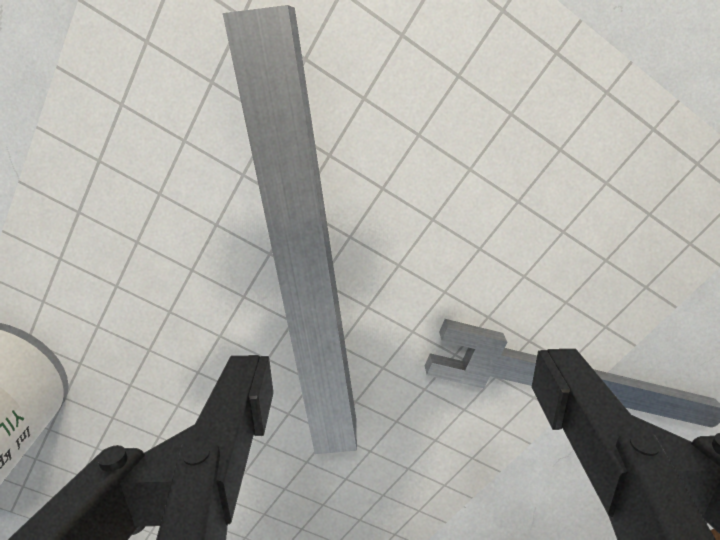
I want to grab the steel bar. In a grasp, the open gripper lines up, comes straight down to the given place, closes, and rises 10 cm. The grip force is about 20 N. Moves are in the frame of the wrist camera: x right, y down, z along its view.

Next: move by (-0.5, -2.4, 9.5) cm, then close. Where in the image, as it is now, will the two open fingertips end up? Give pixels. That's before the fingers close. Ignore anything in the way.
(300, 272) and (446, 269)

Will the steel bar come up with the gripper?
No

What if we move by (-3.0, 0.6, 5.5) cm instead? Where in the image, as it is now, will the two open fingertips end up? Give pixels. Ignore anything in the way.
(215, 356) and (394, 353)

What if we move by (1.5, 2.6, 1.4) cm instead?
(333, 455) and (568, 451)

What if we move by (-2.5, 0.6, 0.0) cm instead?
(171, 396) and (433, 391)
